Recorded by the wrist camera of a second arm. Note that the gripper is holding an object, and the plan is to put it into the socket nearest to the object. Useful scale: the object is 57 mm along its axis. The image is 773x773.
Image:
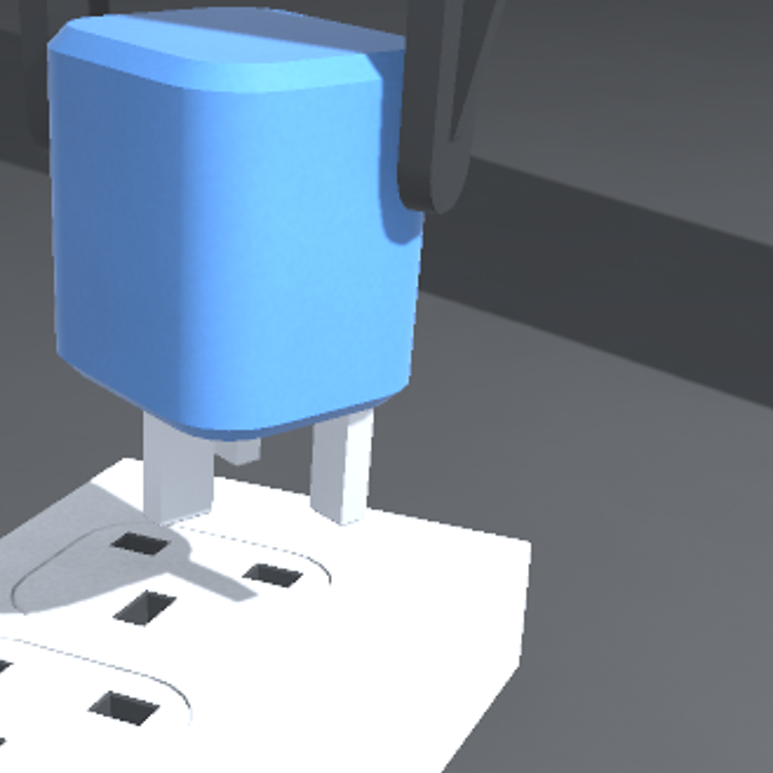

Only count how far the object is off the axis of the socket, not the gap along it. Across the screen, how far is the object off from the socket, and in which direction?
7.4 mm to the right
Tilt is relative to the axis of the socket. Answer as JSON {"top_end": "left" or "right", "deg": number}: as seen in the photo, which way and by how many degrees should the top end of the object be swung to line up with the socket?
{"top_end": "left", "deg": 2}
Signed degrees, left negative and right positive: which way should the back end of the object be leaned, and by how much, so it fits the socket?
-2°
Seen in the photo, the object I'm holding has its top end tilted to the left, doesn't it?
No
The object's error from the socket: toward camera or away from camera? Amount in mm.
Toward camera, 10.2 mm.
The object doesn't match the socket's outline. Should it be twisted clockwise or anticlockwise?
anticlockwise
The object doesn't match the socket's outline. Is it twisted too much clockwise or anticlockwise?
clockwise
